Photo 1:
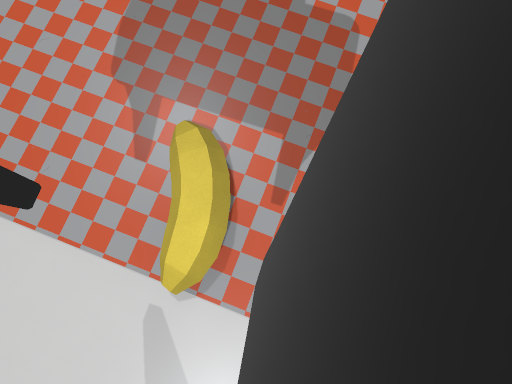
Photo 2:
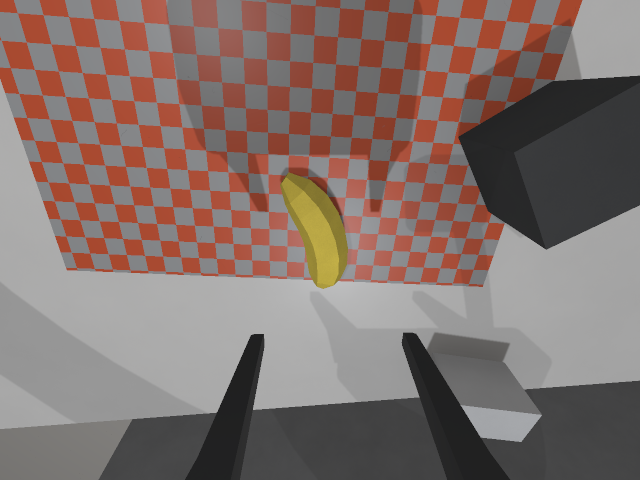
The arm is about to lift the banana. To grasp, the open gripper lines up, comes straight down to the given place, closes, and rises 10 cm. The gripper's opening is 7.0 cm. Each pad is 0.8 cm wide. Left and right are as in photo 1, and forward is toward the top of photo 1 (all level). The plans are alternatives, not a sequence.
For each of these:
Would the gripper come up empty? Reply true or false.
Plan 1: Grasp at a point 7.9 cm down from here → false
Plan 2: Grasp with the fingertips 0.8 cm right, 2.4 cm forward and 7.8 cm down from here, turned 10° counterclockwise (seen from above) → false
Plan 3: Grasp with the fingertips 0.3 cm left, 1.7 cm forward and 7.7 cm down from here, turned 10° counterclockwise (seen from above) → false
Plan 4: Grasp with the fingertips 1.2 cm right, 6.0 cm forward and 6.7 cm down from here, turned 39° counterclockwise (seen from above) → true
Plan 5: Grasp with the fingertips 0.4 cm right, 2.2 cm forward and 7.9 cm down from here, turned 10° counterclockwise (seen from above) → false
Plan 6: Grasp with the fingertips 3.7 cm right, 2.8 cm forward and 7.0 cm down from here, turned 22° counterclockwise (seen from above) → true
